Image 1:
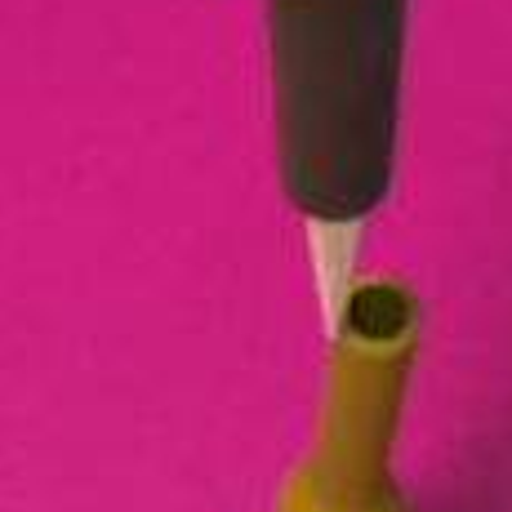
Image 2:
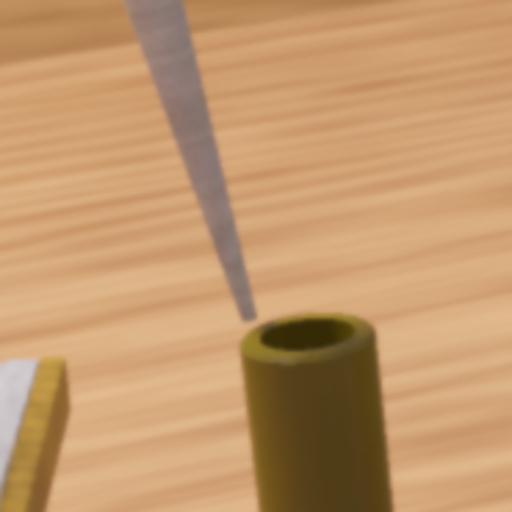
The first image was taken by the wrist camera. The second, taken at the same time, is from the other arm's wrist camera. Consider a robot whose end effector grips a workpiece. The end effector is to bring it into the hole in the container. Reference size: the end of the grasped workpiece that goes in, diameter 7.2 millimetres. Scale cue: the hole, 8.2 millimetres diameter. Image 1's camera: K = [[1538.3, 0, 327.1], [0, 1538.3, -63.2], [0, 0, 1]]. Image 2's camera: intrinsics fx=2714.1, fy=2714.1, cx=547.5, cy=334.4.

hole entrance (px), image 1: [377, 312]
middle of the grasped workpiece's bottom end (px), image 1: [332, 332]
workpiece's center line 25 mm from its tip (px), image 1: [333, 263]
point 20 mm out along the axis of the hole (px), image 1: [392, 233]
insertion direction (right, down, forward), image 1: [-0.07, 0.66, 0.75]
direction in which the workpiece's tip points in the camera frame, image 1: [0.00, 0.54, 0.84]
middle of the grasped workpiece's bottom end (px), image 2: [249, 319]
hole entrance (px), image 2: [307, 334]
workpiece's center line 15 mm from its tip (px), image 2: [200, 157]
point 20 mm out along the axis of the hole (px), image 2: [282, 106]
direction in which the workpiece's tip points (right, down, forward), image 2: [0.24, 0.91, 0.33]
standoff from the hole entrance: 0.000 m
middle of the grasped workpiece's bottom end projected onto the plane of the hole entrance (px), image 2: [250, 322]
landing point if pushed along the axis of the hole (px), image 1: [332, 333]
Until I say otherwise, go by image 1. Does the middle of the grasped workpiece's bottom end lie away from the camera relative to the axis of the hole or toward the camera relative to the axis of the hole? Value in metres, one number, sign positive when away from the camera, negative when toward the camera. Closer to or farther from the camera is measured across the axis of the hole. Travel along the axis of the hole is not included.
-0.004
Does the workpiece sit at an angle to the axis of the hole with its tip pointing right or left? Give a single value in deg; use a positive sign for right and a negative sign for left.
2
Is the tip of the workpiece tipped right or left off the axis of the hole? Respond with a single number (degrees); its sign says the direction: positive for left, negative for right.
-2
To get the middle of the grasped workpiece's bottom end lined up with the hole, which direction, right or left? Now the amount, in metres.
0.005 m right
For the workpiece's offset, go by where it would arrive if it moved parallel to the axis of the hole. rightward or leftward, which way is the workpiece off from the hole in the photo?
leftward
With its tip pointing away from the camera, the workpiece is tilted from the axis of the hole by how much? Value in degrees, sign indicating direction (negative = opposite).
9
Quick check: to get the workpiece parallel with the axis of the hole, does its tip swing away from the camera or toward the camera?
toward
